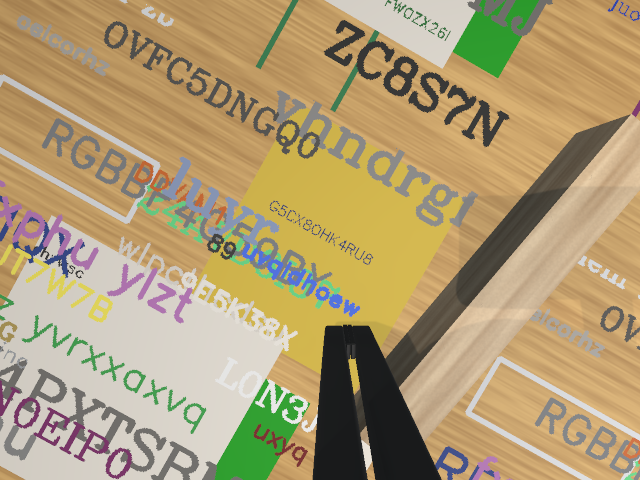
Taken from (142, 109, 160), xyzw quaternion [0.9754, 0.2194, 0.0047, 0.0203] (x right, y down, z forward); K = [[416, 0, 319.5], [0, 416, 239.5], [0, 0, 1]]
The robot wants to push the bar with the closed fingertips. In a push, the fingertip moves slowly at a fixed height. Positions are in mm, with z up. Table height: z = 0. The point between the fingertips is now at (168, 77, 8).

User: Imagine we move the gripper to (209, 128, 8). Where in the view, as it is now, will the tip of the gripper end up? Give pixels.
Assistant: (507, 253)

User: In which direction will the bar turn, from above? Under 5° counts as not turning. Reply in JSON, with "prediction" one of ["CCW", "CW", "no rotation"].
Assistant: {"prediction": "no rotation"}

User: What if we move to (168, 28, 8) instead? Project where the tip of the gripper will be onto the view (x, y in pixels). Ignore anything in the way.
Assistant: (291, 447)
